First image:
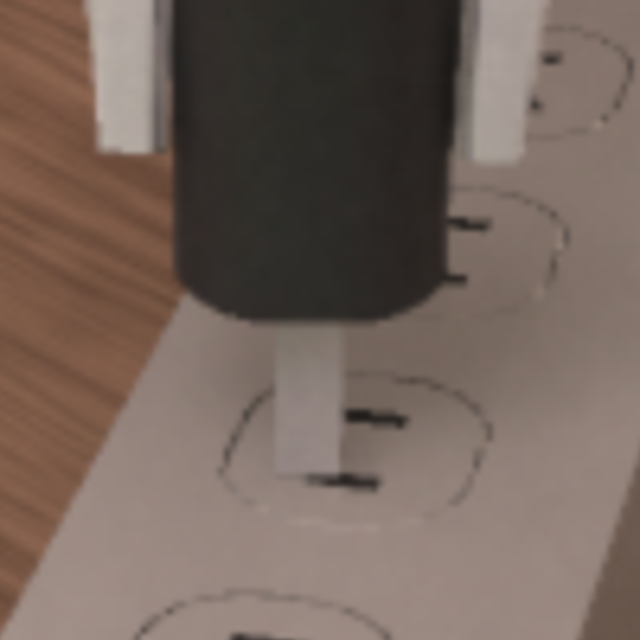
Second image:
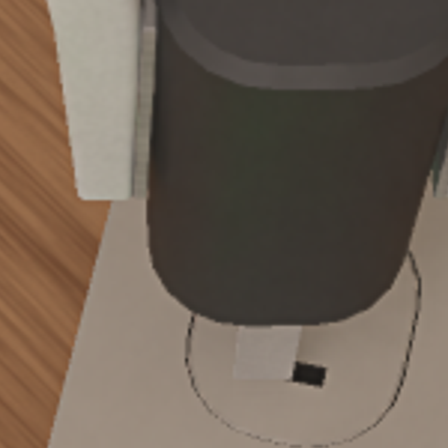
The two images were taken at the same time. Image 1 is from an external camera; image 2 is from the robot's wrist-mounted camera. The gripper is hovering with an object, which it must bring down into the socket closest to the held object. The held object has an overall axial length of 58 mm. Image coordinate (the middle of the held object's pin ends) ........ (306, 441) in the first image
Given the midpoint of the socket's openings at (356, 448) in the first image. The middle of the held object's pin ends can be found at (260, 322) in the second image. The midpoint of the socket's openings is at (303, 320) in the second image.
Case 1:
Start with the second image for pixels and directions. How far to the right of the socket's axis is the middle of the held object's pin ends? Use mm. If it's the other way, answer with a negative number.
-5

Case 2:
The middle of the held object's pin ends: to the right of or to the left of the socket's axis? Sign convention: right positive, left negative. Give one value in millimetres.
-5

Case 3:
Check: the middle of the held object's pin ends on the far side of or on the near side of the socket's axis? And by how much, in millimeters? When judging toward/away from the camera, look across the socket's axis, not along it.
Near side, 2 mm

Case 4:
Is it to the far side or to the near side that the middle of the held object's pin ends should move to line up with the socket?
Far side

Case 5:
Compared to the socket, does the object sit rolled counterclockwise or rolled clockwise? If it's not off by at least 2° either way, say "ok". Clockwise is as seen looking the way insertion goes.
Counterclockwise

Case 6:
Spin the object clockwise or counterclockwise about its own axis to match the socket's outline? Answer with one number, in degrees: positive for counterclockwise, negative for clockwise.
-13
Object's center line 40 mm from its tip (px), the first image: (314, 64)
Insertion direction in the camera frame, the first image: [0.01, 0.82, 0.57]
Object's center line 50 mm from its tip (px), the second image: (308, 17)
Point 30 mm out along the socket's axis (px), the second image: (336, 159)
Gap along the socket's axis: 1 mm
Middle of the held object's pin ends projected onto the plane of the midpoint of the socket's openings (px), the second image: (259, 328)
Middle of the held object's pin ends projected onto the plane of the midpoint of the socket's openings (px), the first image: (306, 452)

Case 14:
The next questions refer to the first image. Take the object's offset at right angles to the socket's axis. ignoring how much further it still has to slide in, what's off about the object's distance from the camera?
it's too close

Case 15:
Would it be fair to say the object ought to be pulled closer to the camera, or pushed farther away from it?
pushed
